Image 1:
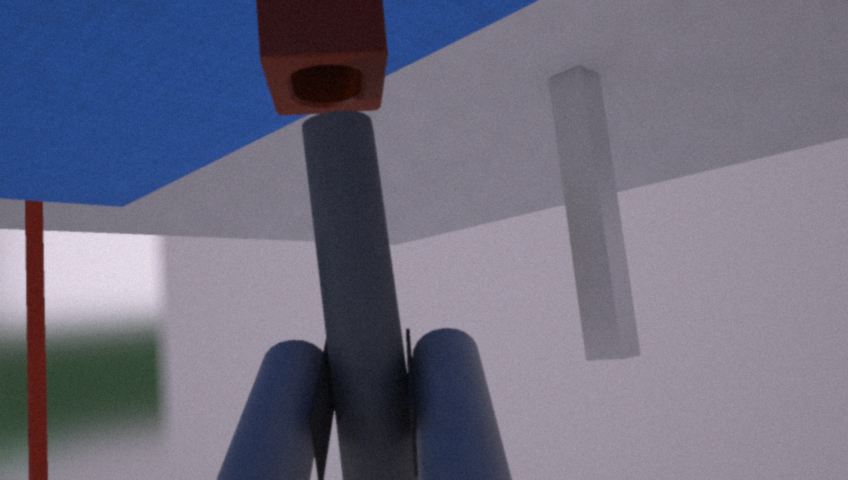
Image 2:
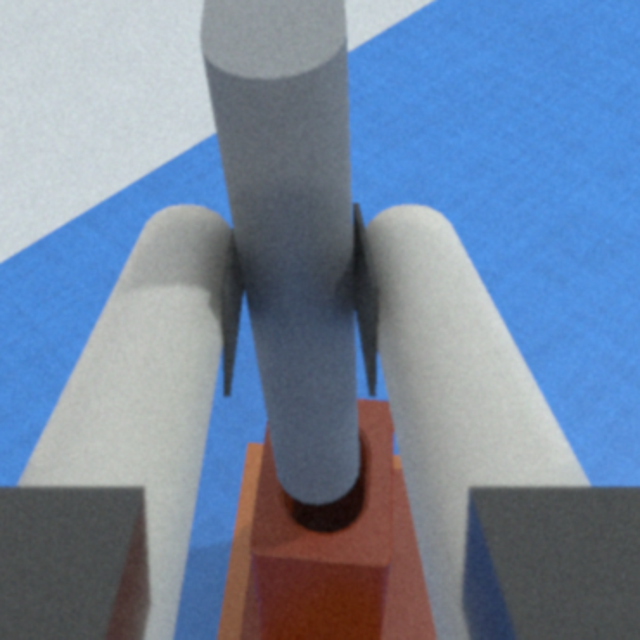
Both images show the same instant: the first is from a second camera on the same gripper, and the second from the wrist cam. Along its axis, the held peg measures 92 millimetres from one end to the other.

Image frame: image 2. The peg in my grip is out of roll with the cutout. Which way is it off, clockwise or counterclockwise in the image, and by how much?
Counterclockwise, by 6°.

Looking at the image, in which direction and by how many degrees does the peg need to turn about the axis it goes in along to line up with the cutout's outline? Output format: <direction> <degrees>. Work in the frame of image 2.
clockwise 6

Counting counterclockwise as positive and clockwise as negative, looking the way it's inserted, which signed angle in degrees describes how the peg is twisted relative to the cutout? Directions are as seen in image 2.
6°

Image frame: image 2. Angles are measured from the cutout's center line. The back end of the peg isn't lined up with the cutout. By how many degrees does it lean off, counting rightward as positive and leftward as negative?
-2°

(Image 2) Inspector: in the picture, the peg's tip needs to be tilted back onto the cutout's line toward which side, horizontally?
Left

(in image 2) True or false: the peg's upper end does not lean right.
true

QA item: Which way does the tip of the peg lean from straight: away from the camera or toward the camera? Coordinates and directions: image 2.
The tip leans 3° away from the camera.

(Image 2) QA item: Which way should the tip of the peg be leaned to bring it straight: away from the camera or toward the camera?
The tip should be leaned 3° toward the camera.

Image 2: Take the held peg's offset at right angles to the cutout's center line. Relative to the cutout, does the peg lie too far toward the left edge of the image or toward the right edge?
It lies too far toward the left edge.

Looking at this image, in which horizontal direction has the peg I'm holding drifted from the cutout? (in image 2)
To the left.

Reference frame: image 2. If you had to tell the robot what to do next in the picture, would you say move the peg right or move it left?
I'd say move it right.
